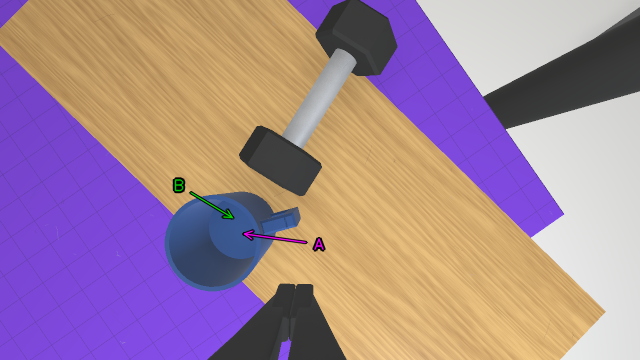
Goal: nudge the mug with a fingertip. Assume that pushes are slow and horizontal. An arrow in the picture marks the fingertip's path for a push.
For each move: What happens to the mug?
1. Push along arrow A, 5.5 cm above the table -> It slides along with almost no turn.
